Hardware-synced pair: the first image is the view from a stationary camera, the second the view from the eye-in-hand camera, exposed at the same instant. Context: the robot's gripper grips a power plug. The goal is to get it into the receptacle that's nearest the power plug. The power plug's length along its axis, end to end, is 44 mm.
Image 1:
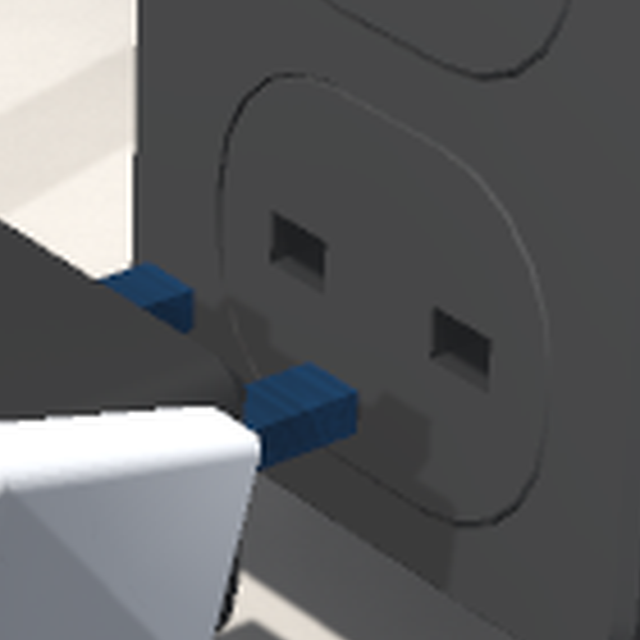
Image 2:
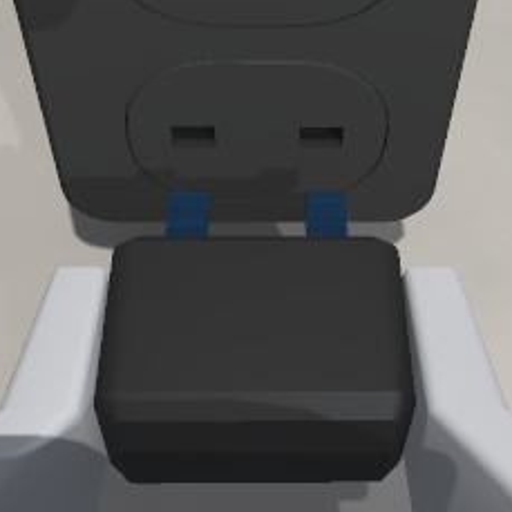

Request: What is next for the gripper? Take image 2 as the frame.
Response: It's lined up and straight, so guide it straight in.
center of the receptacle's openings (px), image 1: [377, 300]
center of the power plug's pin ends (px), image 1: [255, 344]
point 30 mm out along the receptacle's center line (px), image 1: [90, 402]
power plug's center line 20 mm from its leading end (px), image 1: [57, 414]
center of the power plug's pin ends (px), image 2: [257, 197]
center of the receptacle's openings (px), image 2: [257, 137]
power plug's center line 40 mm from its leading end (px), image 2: [255, 427]
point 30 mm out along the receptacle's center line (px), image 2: [256, 283]
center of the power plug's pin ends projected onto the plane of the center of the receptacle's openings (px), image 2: [257, 137]
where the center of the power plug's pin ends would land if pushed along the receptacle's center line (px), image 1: [378, 300]
